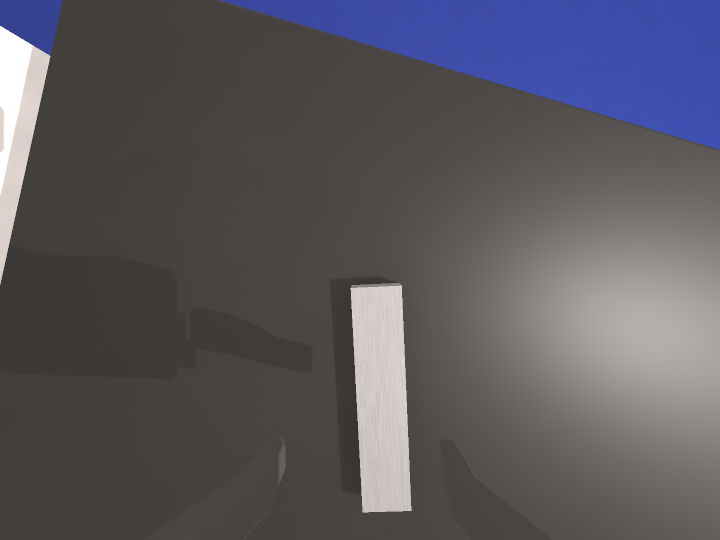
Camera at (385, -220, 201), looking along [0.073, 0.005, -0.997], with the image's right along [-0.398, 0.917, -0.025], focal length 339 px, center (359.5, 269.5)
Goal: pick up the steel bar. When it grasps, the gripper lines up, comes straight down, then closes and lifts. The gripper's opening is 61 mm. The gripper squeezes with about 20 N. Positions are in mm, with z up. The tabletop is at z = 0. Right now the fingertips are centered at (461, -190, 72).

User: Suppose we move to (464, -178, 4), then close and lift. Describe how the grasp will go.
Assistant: It's held firmly, and lifts cleanly.
